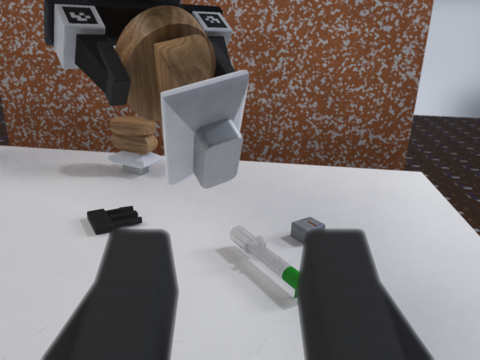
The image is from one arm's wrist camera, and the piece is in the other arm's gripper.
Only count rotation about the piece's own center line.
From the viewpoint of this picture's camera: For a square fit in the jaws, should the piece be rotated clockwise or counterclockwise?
Clockwise
